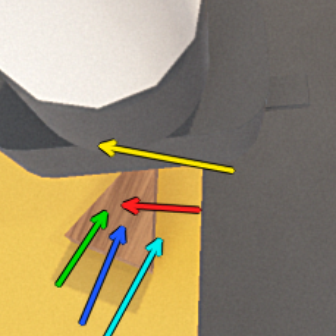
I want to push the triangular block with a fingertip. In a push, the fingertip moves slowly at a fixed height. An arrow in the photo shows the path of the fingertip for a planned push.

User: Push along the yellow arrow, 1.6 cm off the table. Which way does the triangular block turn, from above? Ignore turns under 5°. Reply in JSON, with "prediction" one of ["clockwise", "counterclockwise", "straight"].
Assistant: {"prediction": "counterclockwise"}
